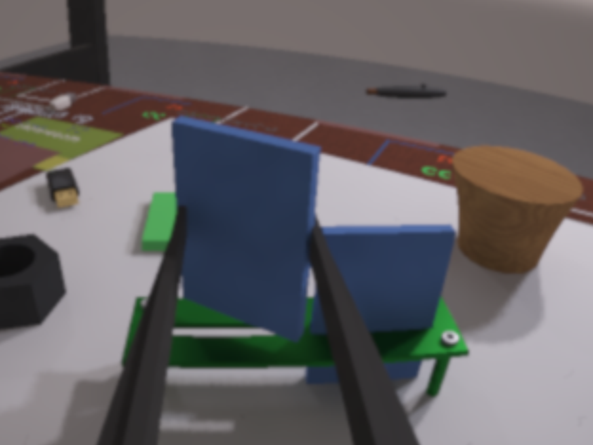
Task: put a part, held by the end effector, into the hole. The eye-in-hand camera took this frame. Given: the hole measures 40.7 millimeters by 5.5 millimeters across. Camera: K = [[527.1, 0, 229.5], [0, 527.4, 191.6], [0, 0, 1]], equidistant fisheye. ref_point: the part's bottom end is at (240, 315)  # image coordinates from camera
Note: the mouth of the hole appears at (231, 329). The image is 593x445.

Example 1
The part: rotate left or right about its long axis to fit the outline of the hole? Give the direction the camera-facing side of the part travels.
Right
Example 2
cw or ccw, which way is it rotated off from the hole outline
cw
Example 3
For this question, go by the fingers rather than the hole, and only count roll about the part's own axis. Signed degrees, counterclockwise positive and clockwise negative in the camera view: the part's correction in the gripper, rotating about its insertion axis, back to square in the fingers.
31°
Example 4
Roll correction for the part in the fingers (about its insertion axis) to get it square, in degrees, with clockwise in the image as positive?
-31°
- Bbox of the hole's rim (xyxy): [165, 322, 297, 334]
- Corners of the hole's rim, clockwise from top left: (167, 323), (295, 322), (297, 334), (165, 334)
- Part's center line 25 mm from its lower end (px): (241, 249)
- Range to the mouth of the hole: 16.6 cm
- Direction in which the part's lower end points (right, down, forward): [0.01, 0.87, 0.49]
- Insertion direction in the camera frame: [0.00, 0.90, 0.44]
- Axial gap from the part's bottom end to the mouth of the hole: 5.7 mm
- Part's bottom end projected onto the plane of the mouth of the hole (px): (240, 329)
